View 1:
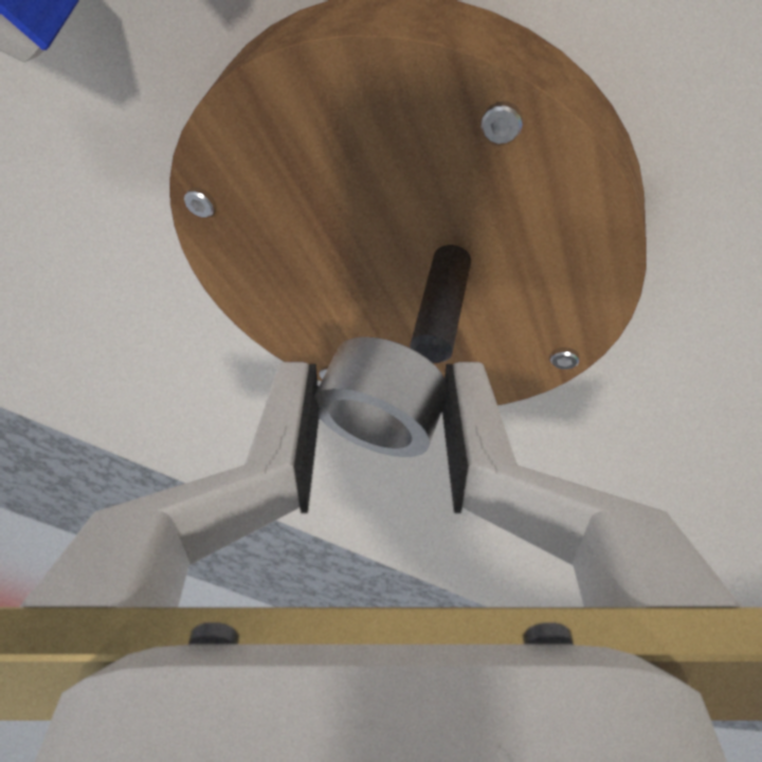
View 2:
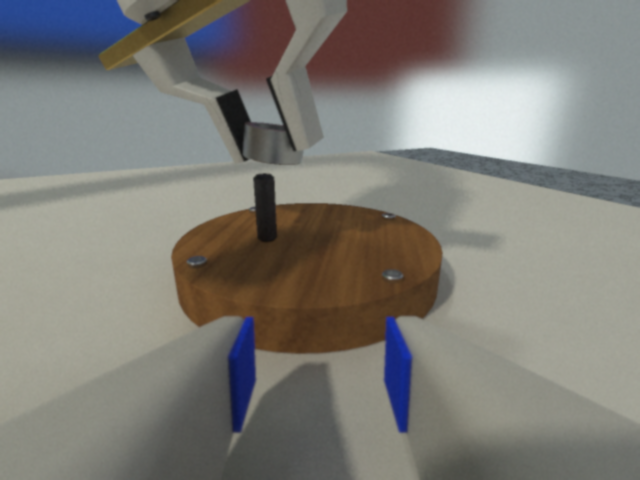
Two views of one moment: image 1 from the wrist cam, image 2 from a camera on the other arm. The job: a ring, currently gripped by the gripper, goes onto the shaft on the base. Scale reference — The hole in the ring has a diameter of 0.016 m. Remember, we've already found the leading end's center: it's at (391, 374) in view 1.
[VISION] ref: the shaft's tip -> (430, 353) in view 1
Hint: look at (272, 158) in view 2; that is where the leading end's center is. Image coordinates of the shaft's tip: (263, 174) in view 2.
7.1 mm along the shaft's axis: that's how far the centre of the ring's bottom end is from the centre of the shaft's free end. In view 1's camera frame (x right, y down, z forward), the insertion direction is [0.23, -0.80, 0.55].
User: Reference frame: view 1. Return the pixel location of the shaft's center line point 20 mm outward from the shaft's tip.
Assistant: (409, 442)
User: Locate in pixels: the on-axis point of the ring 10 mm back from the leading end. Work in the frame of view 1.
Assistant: (372, 418)
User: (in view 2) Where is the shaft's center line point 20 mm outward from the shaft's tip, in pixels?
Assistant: (260, 121)
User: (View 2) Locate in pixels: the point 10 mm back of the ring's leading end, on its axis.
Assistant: (275, 131)
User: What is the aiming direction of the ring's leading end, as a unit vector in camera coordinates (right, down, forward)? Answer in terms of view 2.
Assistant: [-0.14, 0.91, 0.38]
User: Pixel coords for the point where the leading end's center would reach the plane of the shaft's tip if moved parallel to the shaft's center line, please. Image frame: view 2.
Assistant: (273, 176)
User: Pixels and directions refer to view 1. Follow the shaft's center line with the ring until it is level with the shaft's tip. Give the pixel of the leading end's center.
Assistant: (399, 344)
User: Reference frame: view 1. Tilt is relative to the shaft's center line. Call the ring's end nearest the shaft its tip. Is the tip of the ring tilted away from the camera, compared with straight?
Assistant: No
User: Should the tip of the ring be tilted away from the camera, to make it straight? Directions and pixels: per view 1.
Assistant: Yes
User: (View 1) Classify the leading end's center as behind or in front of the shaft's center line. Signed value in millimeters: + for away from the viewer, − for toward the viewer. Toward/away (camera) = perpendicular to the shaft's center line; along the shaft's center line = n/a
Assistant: -0.4
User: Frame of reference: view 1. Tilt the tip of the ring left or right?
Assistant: Left
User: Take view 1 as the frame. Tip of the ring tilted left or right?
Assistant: Right
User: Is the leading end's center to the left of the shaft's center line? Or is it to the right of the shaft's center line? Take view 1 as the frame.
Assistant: Left
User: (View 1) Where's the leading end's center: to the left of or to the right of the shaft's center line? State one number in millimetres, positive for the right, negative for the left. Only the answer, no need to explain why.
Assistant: -6.1
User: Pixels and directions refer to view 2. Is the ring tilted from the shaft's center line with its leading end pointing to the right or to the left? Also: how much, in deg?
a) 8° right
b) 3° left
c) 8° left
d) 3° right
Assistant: c
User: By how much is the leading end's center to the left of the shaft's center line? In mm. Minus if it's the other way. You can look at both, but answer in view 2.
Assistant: -3.9
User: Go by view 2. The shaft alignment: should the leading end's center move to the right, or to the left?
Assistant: Left
